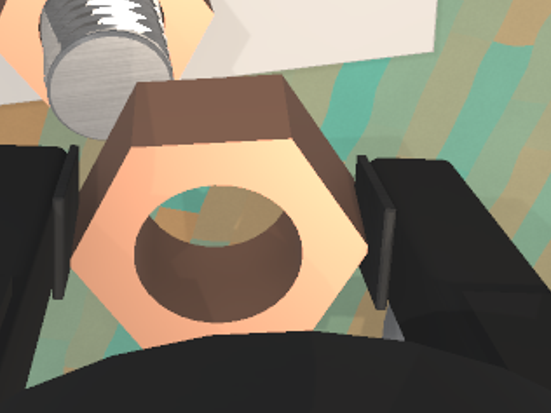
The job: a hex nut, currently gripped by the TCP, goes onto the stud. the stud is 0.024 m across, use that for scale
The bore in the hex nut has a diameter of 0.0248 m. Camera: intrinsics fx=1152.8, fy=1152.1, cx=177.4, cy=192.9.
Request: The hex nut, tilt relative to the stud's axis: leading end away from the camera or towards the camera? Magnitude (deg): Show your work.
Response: If it were straight, the hex nut would be seen about 38° from end-on
It's seen about 32° from end-on
Its tail end leans 38 - 32 = 6° towards the camera, so its leading end points away from the camera
So: 6° away

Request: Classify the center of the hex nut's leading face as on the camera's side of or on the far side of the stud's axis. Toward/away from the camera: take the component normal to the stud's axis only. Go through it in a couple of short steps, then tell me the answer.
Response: Leading end at (215, 183), stud at (110, 89)
Gap along the axis ≈ 29.0 mm
Pushed straight on, it lands at (192, 89)
Its miss has a component of 14.9 px away from the camera
Scale that way ≈ 4.69 px/mm
Offset = 14.9 / 4.69 = 3.2 mm
So: far side

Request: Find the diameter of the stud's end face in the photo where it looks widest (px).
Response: 120

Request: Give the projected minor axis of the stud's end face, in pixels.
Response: 102

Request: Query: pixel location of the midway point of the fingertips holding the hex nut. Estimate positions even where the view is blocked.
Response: (216, 194)

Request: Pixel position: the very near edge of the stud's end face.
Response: (99, 38)

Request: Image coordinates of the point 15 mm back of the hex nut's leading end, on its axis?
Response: (217, 236)

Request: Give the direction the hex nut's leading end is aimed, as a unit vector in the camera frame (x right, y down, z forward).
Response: [0.01, -0.53, 0.85]

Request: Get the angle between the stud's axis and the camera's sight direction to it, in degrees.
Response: 32
